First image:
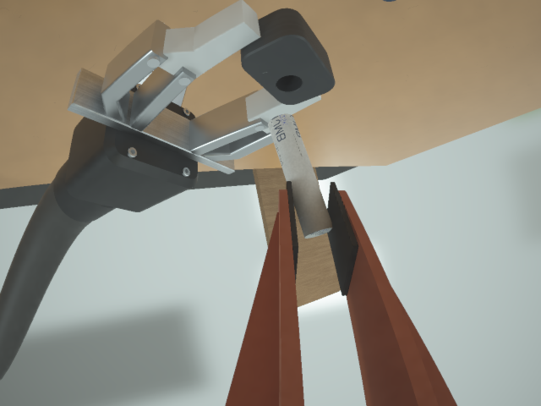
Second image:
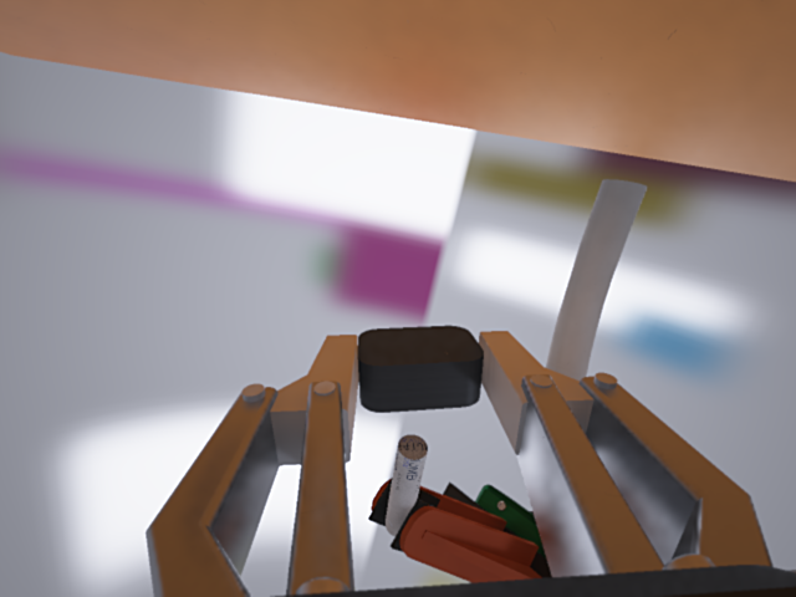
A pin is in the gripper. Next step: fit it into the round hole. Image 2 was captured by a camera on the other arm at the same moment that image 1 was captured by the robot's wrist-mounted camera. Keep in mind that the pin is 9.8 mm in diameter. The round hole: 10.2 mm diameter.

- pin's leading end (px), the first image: (281, 121)
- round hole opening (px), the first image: (289, 84)
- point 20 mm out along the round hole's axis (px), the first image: (296, 126)
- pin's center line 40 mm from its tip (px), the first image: (316, 225)
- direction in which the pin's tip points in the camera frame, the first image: [-0.27, -0.92, 0.28]
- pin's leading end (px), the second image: (412, 446)
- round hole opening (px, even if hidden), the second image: (405, 393)
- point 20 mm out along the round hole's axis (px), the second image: (405, 444)
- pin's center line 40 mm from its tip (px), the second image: (398, 519)
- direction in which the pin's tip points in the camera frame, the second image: [0.12, -0.88, -0.47]
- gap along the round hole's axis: 16.8 mm
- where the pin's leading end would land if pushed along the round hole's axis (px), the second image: (413, 402)
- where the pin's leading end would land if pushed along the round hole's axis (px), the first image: (276, 86)
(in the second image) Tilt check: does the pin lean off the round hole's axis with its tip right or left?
right
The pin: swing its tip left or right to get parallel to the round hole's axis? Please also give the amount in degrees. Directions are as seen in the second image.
left, 7°
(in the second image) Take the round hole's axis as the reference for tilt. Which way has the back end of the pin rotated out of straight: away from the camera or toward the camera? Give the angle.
Away from the camera, 8°
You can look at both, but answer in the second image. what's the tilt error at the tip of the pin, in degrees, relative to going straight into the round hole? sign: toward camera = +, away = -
+8°
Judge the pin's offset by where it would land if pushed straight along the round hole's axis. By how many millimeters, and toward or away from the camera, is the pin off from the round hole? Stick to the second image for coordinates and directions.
4.6 mm toward the camera.
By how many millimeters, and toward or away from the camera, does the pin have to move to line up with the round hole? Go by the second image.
4.6 mm away from the camera.
